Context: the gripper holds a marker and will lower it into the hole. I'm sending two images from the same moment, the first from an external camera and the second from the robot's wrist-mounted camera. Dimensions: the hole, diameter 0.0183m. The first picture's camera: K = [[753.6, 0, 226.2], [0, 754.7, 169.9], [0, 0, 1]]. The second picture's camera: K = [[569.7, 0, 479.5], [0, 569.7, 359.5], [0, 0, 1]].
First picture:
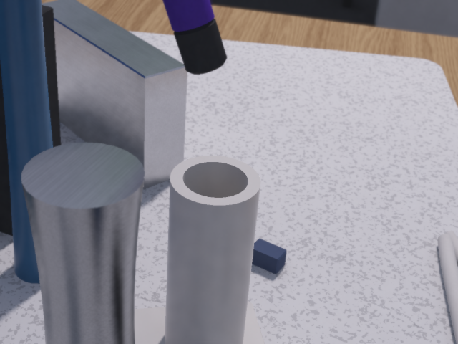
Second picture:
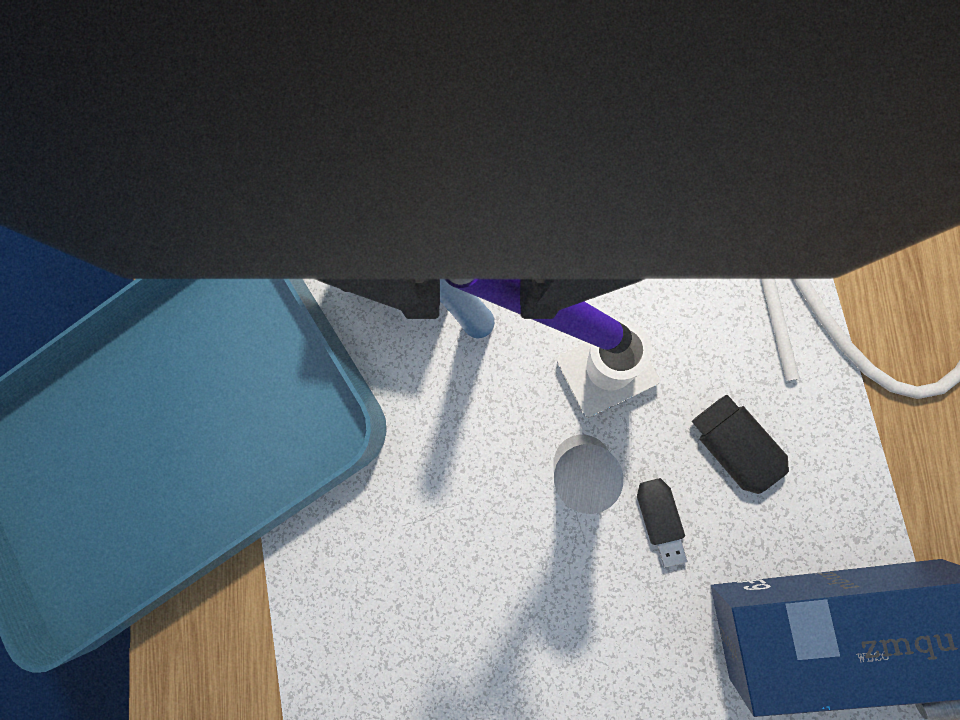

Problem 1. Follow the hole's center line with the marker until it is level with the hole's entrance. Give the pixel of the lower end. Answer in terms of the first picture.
(200, 177)

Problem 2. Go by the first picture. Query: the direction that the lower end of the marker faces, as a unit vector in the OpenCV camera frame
[0.28, 0.86, 0.43]

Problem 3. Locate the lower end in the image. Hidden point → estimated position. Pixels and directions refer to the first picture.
(207, 67)

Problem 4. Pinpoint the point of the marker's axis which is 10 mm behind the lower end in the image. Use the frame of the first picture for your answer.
(195, 30)

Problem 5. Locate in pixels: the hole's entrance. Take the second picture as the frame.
(620, 349)

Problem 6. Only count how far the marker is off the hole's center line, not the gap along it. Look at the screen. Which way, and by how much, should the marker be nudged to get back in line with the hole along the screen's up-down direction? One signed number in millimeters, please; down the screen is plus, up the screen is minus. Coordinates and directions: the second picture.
-1 mm

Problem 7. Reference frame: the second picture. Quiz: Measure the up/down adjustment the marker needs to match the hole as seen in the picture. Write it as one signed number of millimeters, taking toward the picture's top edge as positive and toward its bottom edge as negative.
+1 mm

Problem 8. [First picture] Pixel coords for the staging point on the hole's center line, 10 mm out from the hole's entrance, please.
(217, 148)

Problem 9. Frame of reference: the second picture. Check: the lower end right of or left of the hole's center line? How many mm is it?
4 mm left

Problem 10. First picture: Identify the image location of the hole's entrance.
(215, 179)

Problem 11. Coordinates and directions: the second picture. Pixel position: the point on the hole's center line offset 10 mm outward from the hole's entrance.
(623, 346)

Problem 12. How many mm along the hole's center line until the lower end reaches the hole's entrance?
34 mm

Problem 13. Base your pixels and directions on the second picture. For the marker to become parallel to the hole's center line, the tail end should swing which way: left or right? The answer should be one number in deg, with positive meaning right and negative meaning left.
21

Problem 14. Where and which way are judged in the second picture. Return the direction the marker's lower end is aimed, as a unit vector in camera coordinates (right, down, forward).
[0.50, 0.12, 0.86]

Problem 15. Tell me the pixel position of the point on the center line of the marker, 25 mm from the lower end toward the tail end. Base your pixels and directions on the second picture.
(595, 327)

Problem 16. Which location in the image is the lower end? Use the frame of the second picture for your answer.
(617, 338)

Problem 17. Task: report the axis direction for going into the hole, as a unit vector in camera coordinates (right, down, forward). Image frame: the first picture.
[-0.07, 0.84, 0.53]

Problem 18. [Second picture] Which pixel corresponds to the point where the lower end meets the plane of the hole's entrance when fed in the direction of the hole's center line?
(611, 351)

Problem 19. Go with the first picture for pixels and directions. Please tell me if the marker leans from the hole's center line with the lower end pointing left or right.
right

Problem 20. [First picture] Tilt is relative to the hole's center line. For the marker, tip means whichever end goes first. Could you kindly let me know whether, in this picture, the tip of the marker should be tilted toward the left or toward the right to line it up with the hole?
The tip should be tilted toward the left.

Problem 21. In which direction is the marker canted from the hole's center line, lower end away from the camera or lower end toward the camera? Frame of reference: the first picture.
toward
